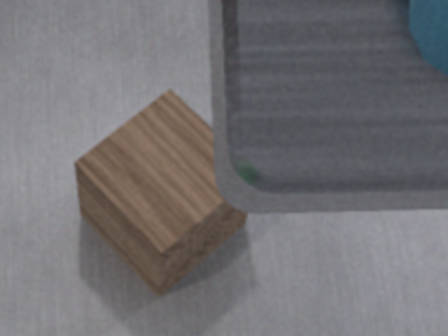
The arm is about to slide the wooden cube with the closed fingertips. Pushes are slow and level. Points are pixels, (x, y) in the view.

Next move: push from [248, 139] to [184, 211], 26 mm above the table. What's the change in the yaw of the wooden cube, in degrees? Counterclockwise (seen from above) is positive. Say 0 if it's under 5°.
-26
